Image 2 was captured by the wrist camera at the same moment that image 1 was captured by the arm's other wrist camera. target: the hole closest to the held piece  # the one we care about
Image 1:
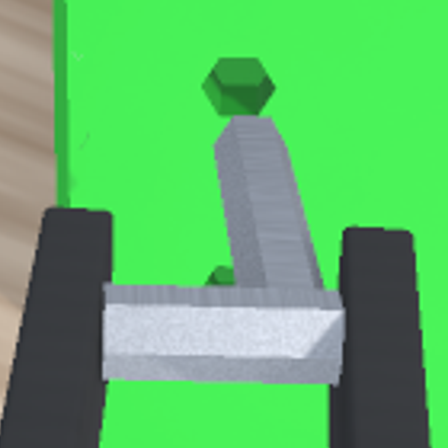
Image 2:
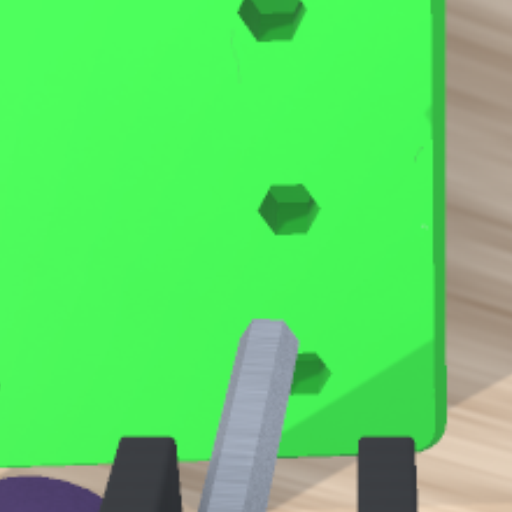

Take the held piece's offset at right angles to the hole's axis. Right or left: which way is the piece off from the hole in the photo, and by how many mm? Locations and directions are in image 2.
Left, 1.0 mm
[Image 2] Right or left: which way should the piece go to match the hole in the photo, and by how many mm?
Right, 1.0 mm
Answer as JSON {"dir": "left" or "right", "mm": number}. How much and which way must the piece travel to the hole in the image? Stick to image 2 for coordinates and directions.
{"dir": "right", "mm": 1.0}
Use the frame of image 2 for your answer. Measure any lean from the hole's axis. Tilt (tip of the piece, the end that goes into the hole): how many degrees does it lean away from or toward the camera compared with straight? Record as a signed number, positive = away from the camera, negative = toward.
-6°
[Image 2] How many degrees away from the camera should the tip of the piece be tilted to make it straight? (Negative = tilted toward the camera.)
6°
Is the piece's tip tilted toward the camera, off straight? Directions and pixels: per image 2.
Yes.
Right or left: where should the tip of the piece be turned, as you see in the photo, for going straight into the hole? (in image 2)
left
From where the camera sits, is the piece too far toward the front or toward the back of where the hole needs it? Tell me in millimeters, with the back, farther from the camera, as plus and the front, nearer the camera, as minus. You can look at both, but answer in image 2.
+3.9 mm
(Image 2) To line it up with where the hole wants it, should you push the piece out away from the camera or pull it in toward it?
Pull in
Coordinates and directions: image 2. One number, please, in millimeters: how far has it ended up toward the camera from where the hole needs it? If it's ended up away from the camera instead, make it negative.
-3.9 mm
